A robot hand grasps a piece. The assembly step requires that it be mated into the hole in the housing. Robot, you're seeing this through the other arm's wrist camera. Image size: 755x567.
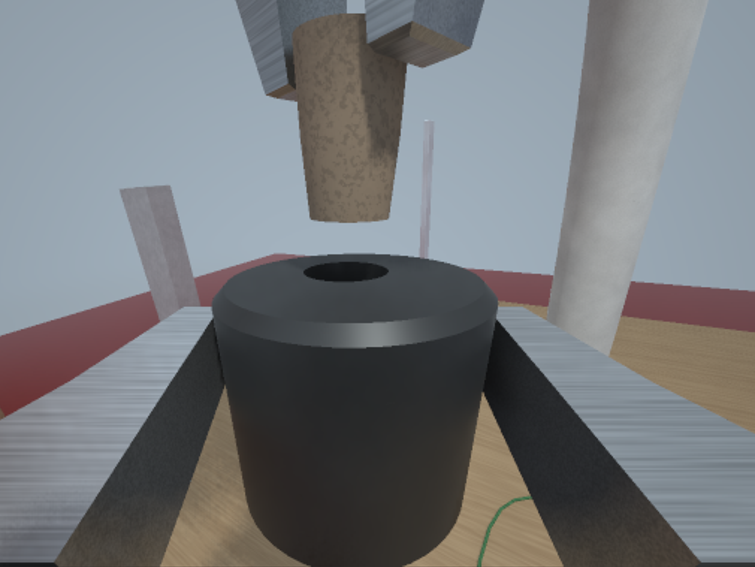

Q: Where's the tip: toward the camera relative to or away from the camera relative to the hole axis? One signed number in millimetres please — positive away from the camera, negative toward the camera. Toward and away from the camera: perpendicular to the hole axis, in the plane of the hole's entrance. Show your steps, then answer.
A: Tip at [349, 217], hole at [345, 270]
Gap along the axis ≈ 9.7 mm
Pushed straight in, it lands at [349, 272]
Its miss has a component of 1.8 px toward the camera
Scale that way ≈ 1.25 px/mm
Offset = 1.8 / 1.25 = 1.4 mm
=> -1.4

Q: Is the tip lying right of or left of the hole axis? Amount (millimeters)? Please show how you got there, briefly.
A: Tip at [349, 217], hole at [345, 270]
Gap along the axis ≈ 9.7 mm
Pushed straight in, it lands at [349, 272]
Its miss has a component of 3.8 px right
Scale that way ≈ 5.29 px/mm
Offset = 3.8 / 5.29 = 0.7 mm
=> right, 0.7 mm

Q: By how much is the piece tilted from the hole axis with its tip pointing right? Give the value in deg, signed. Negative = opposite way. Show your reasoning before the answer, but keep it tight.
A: Tip at [349, 217]
20 mm back along its center line: [350, 77]
If it were straight, that would be at [348, 78]
The difference has a component of 1.9 px right
At about 6.63 px/mm, that's 1.9 / 6.63 = 0.3 mm
Its tail end leans asin(0.3 / 20) = 1° that way, so its tip points left
=> -1

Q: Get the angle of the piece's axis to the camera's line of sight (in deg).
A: 84°

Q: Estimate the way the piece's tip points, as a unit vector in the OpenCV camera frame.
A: [0.01, 0.90, 0.43]

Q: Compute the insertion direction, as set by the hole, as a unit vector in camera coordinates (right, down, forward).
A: [0.02, 0.91, 0.41]
